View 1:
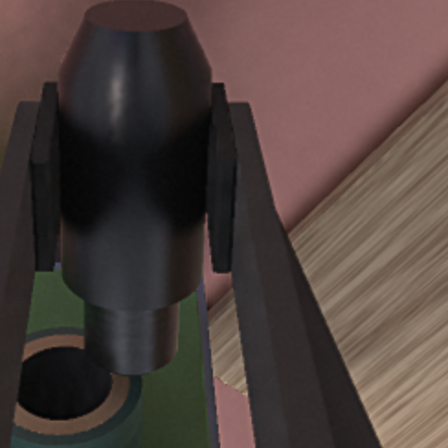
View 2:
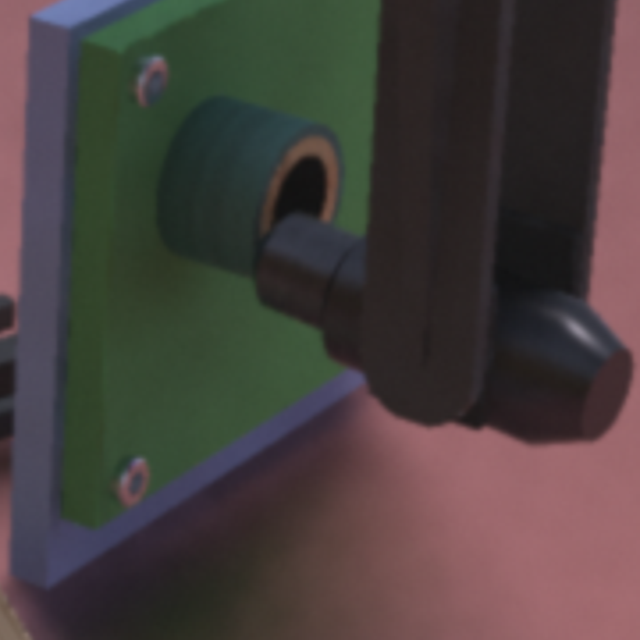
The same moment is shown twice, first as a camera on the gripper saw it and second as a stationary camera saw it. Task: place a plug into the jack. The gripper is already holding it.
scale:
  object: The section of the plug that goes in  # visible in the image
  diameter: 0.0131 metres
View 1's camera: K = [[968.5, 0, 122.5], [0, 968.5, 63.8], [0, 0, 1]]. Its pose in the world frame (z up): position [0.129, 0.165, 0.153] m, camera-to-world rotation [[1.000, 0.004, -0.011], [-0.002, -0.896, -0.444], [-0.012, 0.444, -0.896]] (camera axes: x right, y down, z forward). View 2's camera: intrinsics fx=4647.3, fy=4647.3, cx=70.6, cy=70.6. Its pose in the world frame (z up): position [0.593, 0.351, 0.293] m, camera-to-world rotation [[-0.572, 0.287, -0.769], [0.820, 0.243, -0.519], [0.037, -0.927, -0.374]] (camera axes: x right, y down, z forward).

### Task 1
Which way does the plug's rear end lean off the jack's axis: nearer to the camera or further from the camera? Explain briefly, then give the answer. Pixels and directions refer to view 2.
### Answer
Leading end at (271, 254)
30 mm back along its center line: (471, 338)
If it were straight, that would be at (475, 317)
The difference has a component of 3.3 px further from the camera
At about 3.49 px/mm, that's 3.3 / 3.49 = 0.9 mm
Its rear end leans asin(0.9 / 30) = 2° that way, so its leading end points nearer to the camera
So: Further
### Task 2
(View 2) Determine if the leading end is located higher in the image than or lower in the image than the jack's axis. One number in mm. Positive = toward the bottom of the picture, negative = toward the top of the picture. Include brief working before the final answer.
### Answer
Leading end at (271, 254), jack at (299, 205)
Gap along the axis ≈ 2.0 mm
Pushed straight in, it lands at (258, 250)
Its miss has a component of 54.9 px toward the bottom of the picture
Scale that way ≈ 7.78 px/mm
Offset = 54.9 / 7.78 = 7.1 mm
So: 7.1
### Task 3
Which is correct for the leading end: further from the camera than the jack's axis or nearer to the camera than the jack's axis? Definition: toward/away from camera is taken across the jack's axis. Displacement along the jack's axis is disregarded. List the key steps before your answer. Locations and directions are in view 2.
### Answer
View 2: leading end at (271, 254), jack at (299, 205)
View 1: leading end at (130, 355), jack at (62, 381)
Let g be the gap along the axis, d the offset away from view 2's camera, and s the offset downward in view 2
s ≈ 7.1 mm
In view 2 it looks -1.5 mm out along the axis: 0.88 g + 0.47 d = -1.5
In view 1 it looks 9.6 mm across the axis (right is positive): -0.84 d + 0.54 s = 9.6
Solving: g = 2.0 mm, d = -6.9 mm
So: Nearer
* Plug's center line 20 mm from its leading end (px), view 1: (132, 229)
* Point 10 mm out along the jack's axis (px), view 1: (59, 325)
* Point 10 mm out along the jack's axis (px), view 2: (365, 225)
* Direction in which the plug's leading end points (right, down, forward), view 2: [-0.81, -0.33, 0.49]
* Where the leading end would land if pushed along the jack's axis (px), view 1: (130, 365)
